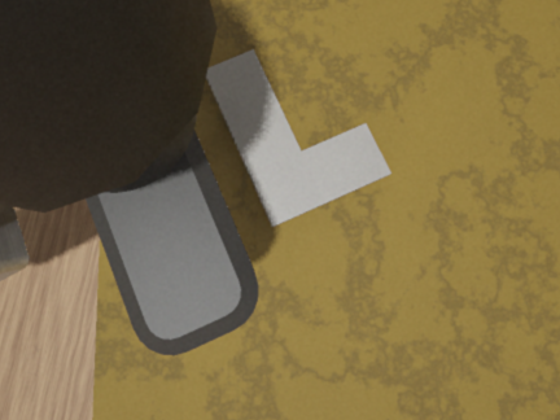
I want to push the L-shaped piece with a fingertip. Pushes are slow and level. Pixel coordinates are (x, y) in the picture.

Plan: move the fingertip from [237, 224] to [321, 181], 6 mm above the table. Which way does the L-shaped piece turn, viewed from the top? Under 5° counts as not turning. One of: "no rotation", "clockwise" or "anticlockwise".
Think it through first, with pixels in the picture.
In the picture, it goes mostly right.
The center of mass is at [286, 144].
The push's line passes below the center of mass.
Pushing right, below the center of mass, turns it counterclockwise.
Answer: anticlockwise
